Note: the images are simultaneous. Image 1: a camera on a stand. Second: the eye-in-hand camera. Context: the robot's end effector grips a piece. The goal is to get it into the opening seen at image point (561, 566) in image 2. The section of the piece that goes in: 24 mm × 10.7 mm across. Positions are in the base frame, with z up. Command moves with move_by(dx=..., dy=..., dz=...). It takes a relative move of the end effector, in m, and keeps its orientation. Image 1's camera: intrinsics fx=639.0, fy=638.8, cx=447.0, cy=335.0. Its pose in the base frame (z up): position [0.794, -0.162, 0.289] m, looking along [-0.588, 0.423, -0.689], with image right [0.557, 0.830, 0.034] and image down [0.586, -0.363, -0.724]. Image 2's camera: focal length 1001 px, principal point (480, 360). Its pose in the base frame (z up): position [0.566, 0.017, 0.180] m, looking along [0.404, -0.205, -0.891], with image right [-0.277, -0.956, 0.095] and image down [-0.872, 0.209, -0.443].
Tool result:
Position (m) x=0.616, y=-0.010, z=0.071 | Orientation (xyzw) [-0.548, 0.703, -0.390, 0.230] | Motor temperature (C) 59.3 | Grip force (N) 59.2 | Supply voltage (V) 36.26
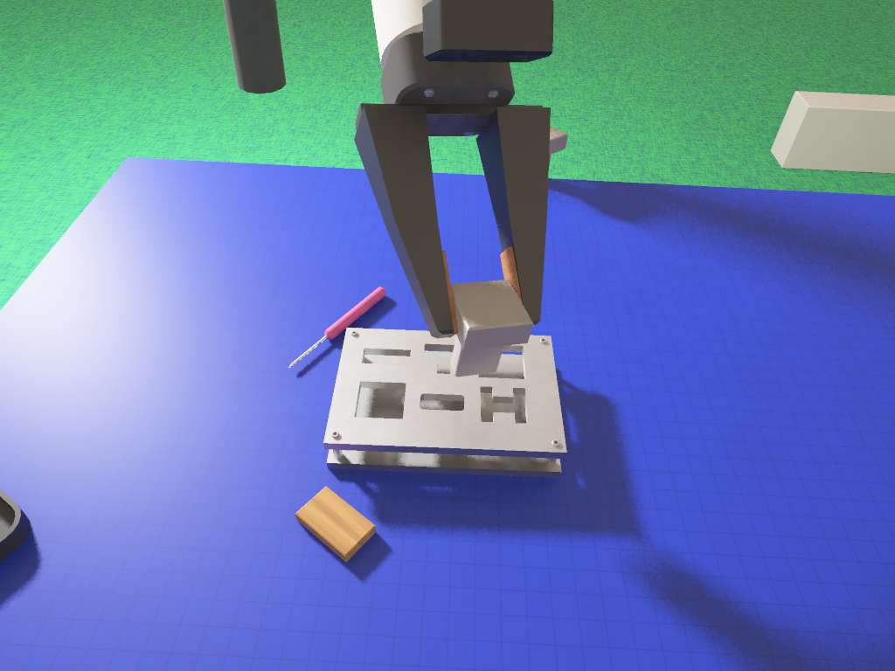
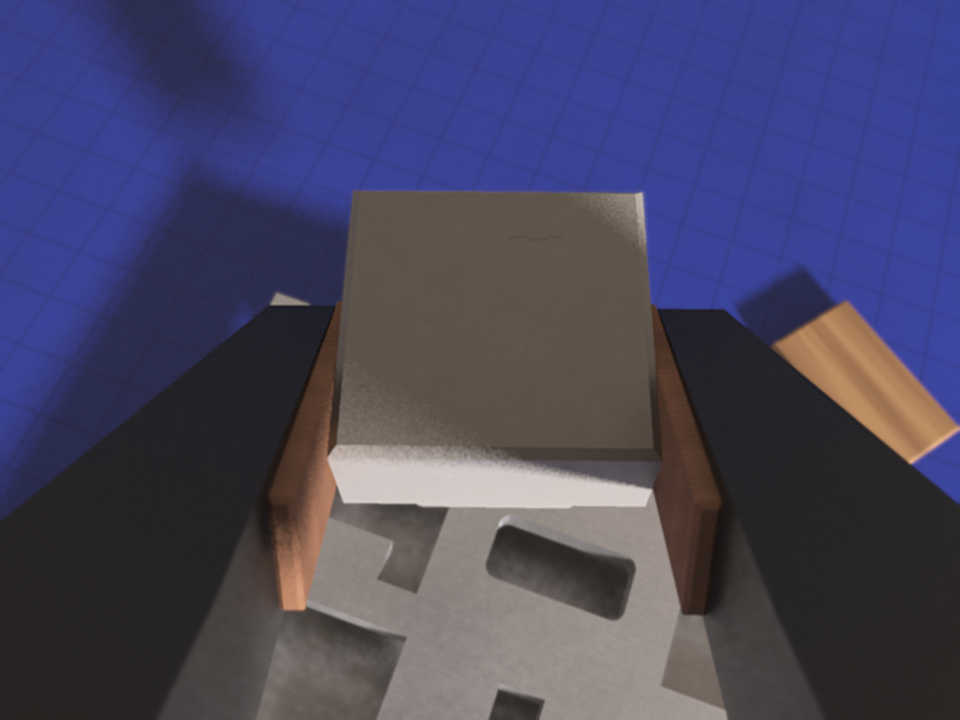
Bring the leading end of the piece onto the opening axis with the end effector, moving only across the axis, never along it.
move_by(dx=-0.010, dy=-0.013, dz=0.000)
